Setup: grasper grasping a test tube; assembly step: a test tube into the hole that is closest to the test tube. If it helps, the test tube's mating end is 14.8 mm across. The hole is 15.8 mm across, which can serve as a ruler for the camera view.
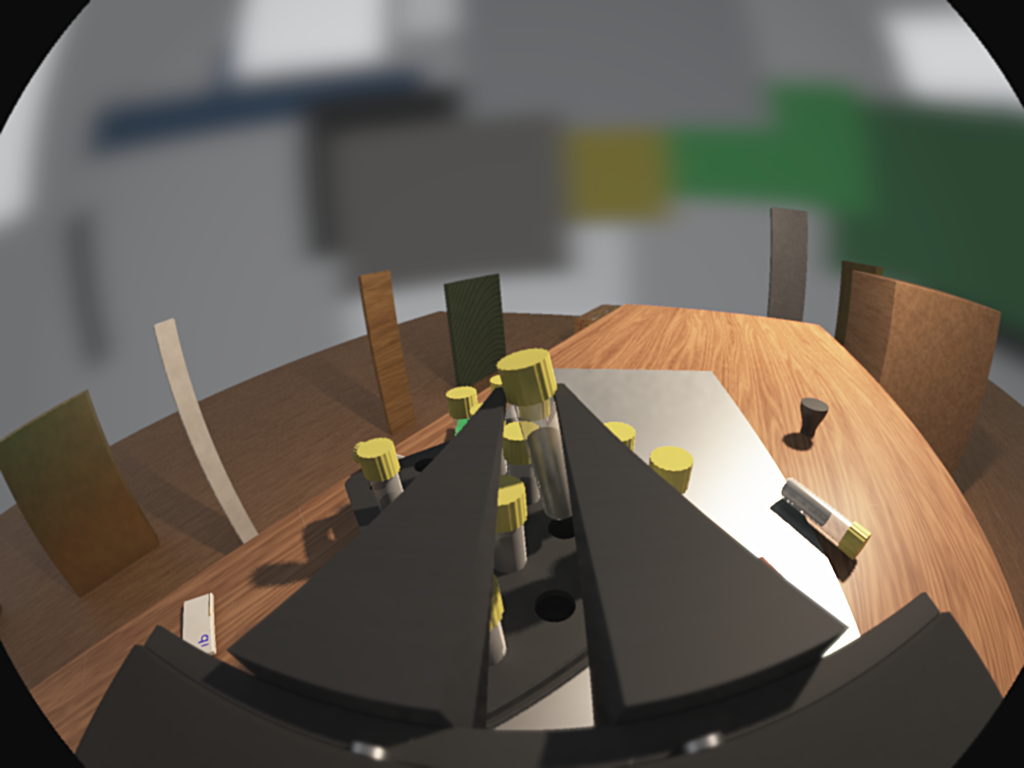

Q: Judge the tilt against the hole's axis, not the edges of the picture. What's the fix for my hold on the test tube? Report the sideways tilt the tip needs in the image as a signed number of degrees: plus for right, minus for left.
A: -10°

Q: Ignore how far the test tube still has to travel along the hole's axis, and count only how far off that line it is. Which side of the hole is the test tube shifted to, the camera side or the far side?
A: The camera side, 1.9 mm.

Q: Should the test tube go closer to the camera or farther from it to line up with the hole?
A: Farther

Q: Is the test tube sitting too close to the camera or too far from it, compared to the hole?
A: Too close

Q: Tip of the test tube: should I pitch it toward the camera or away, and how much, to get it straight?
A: Toward, 3°

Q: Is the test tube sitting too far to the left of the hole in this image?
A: Yes
